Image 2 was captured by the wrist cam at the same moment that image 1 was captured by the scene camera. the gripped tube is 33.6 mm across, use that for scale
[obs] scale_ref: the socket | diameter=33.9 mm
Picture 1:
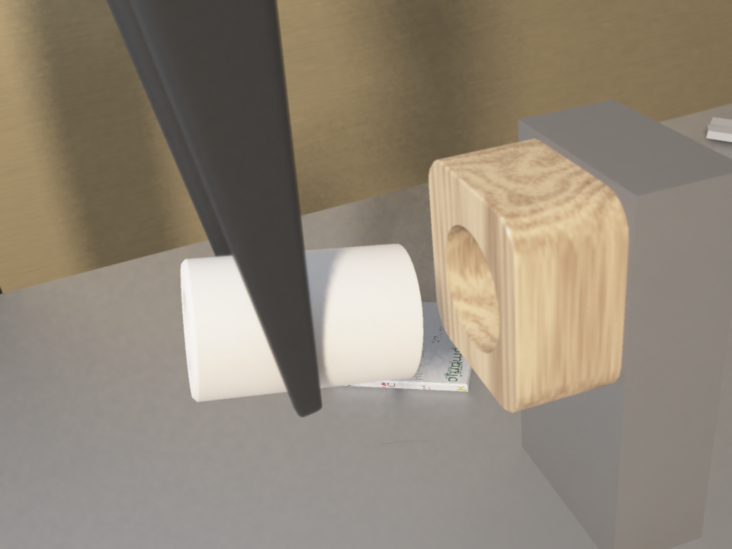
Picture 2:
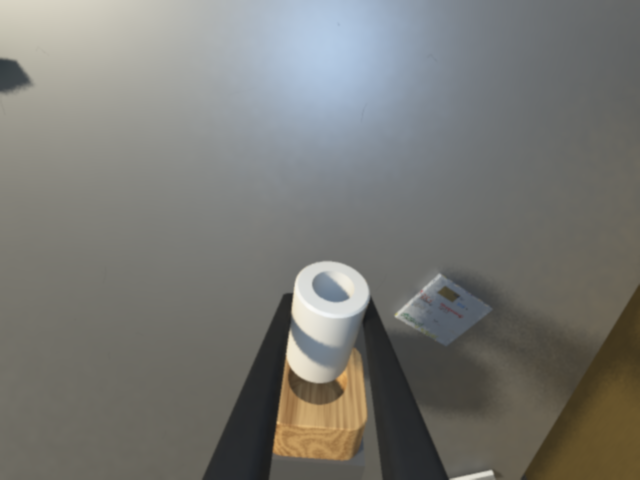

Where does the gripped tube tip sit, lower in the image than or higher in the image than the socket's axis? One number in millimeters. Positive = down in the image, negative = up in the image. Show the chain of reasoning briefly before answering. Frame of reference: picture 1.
Tip at [401, 310], socket at [470, 289]
Gap along the axis ≈ 19.6 mm
Pushed straight in, it lands at [473, 292]
Its miss has a component of 3.6 px down in the image
Scale that way ≈ 3.92 px/mm
Offset = 3.6 / 3.92 = 0.9 mm
Answer: +0.9

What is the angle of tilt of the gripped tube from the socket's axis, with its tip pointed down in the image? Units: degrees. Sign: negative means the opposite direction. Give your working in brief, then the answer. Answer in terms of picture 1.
Tip at [401, 310]
50 mm back along its center line: [198, 329]
If it were straight, that would be at [203, 361]
The difference has a component of 32.1 px up in the image
At about 4.23 px/mm, that's 32.1 / 4.23 = 7.6 mm
Its rear end leans asin(7.6 / 50) = 9° that way, so its tip points down in the image
Answer: +9

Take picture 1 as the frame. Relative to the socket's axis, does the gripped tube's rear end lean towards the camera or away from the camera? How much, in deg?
2° towards

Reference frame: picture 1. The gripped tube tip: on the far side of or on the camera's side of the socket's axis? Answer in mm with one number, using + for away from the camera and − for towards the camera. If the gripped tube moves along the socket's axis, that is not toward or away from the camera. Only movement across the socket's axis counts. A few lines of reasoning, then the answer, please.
Picture 1: tip at [401, 310], socket at [470, 289]
Picture 2: tip at [317, 353], socket at [317, 377]
Let g be the gap along the axis, d the offset away from picture 1's camera, and s the offset downward in picture 1
s ≈ 0.9 mm
In picture 1 it looks 18.1 mm out along the axis: 0.94 g + 0.33 d = 18.1
In picture 2 it looks -1.7 mm across the axis (right is positive): 0.79 d - 0.61 s = -1.7
Solving: g = 19.8 mm, d = -1.5 mm
Answer: -1.5
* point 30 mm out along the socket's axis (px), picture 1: [359, 317]
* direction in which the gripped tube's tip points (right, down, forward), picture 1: [0.97, -0.08, 0.24]
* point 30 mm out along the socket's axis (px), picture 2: [322, 339]
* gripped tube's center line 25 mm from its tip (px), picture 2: [324, 324]
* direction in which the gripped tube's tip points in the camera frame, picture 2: [-0.13, 0.77, 0.62]
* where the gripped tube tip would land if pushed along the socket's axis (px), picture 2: [314, 377]
